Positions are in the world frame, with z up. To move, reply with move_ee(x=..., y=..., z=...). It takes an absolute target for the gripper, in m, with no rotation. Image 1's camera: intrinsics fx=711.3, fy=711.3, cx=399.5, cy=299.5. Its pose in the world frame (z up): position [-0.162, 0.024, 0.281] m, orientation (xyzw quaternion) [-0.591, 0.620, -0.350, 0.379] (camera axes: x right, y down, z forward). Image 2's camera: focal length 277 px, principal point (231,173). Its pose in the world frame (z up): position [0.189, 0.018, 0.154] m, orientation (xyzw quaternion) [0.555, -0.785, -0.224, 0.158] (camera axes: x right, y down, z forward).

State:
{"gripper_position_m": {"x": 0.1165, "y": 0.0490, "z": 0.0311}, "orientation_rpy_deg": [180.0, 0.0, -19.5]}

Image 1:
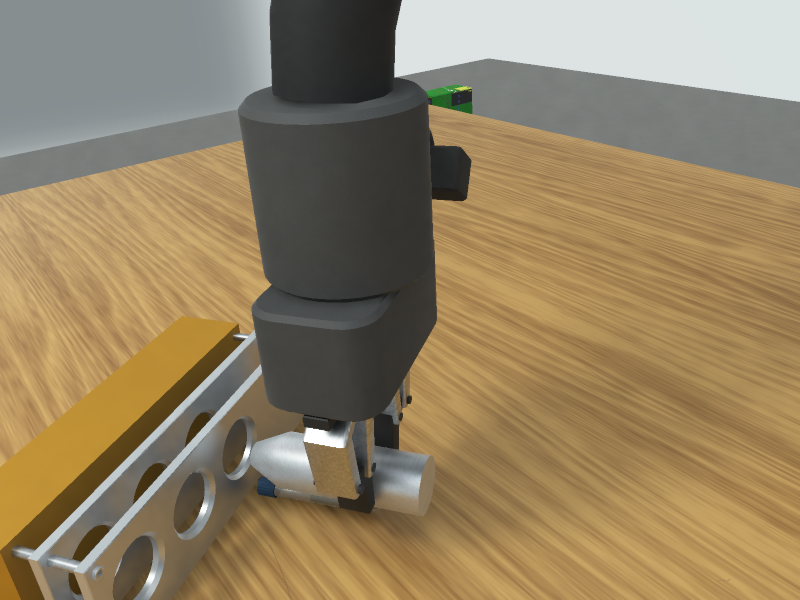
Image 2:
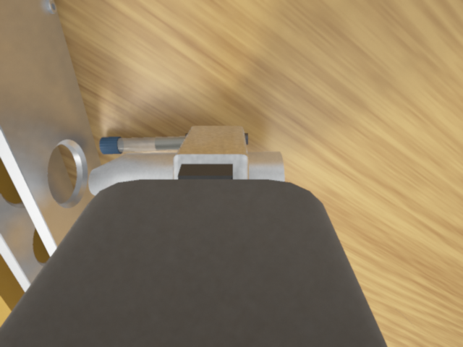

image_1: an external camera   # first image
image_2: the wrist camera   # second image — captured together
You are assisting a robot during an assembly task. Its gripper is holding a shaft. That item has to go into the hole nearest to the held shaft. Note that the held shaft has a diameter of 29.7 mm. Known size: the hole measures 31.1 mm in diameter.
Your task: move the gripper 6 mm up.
move_ee(x=0.1165, y=0.0490, z=0.0371)

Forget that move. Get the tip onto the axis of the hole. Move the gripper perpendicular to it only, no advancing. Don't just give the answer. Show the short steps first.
Now at {"x": 0.1165, "y": 0.0490, "z": 0.0311}
Move by {"x": 0.0038, "y": -0.0013, "z": -0.0014}
x: 0.1165 + 0.0038 = 0.1203
y: 0.0490 - 0.0013 = 0.0477
z: 0.0311 - 0.0014 = 0.0297
So: move_ee(x=0.1203, y=0.0477, z=0.0297)
